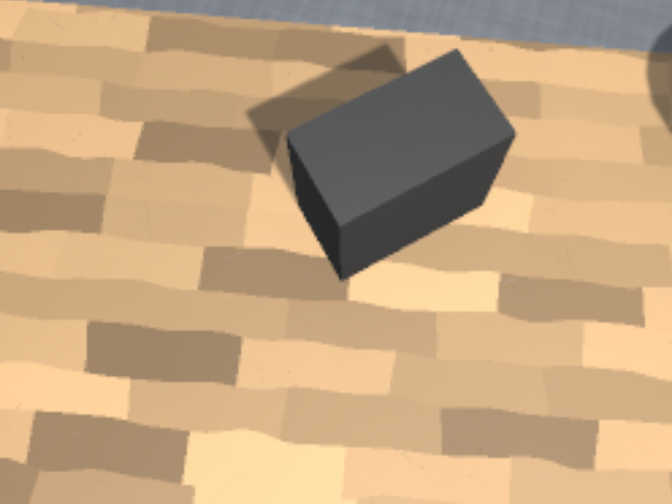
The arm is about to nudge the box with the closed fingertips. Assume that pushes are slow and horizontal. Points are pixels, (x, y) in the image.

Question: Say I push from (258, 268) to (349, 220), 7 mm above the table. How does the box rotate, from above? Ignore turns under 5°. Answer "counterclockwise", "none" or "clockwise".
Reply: none
